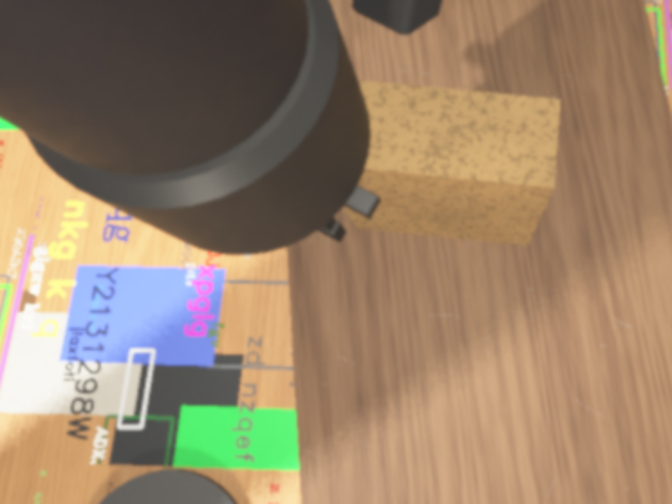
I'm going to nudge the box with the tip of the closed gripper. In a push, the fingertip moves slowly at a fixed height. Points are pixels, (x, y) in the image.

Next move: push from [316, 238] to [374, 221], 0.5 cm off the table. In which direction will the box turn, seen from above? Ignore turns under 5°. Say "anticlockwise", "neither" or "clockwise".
neither
